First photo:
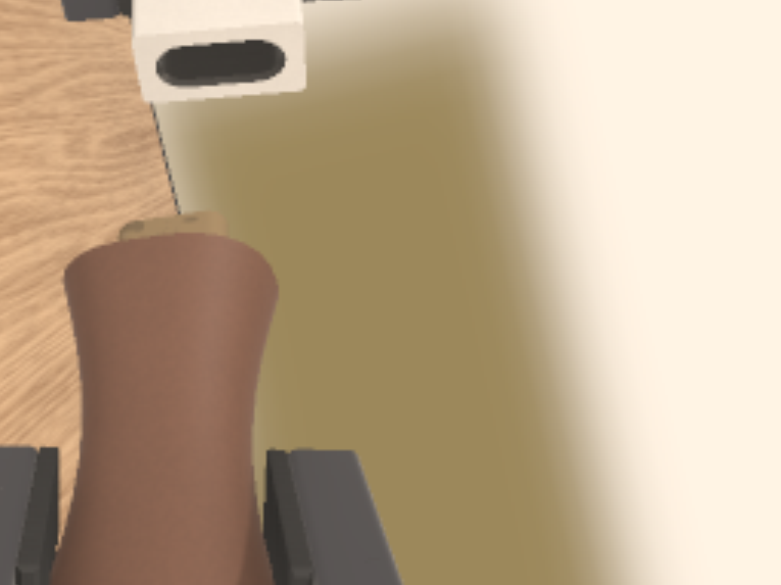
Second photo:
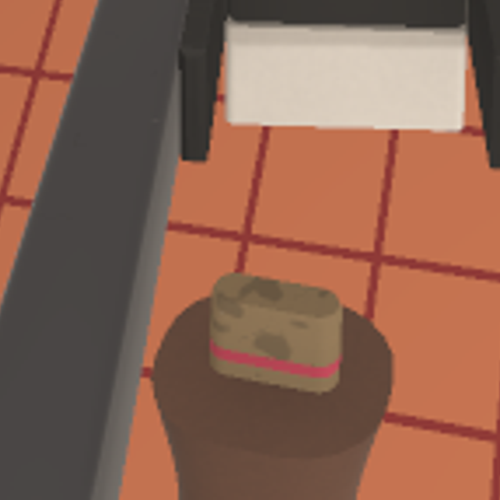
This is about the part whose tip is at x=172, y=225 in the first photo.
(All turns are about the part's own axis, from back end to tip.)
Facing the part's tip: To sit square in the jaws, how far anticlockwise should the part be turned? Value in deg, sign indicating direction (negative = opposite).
18

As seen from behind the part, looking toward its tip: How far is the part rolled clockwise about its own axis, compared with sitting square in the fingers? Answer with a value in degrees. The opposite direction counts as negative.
-18

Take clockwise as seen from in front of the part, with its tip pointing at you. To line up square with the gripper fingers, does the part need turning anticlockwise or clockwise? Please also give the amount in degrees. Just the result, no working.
18 degrees anticlockwise
